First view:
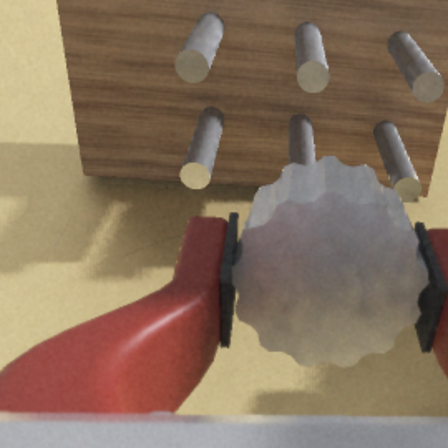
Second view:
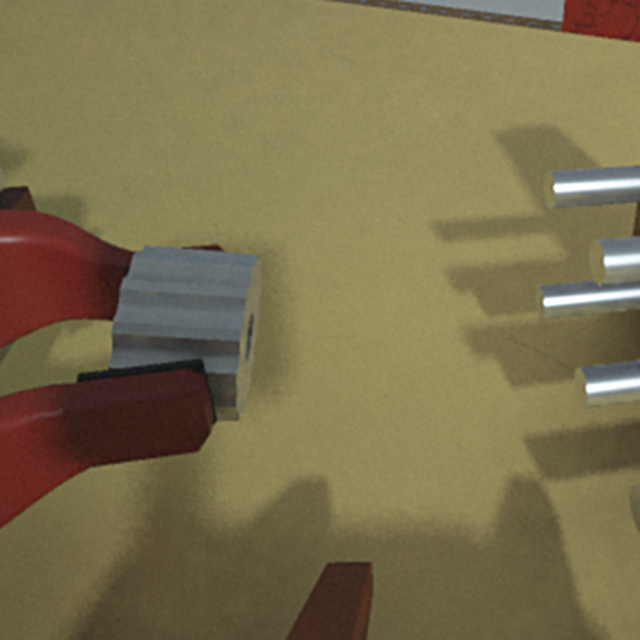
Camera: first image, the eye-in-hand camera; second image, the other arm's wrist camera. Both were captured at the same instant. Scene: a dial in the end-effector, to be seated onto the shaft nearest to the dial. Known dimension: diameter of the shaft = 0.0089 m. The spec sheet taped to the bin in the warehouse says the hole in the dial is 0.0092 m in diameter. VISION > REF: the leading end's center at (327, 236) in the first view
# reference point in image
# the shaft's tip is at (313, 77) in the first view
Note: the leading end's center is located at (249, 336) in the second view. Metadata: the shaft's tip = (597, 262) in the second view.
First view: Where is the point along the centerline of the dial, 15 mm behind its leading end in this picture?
(328, 273)

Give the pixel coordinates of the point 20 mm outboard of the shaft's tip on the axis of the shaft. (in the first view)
(316, 101)

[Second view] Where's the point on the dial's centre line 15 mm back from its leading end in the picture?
(163, 331)

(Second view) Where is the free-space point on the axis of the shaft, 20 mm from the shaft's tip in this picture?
(498, 271)

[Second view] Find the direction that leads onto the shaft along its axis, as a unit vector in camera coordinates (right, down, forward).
[0.98, -0.08, 0.19]

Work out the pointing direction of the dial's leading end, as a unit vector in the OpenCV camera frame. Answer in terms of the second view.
[0.97, 0.10, 0.21]

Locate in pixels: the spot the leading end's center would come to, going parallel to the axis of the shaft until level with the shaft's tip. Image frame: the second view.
(593, 301)

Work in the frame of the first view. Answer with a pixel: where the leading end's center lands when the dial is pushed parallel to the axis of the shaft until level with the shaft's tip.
(312, 109)

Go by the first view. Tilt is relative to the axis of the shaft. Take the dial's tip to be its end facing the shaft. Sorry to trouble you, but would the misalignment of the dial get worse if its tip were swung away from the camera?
Yes

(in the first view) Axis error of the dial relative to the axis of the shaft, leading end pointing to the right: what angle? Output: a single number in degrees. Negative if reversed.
2

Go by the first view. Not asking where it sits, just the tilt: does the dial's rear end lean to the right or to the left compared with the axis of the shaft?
left

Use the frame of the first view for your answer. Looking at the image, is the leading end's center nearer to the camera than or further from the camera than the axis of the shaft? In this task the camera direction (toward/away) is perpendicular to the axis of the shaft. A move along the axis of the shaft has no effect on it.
further

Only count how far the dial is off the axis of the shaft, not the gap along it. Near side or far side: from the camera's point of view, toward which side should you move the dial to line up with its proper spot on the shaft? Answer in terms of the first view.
Near side

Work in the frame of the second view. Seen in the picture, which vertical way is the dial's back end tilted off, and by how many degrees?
Up, 10°

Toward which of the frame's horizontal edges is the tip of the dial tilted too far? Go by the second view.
Toward the bottom edge
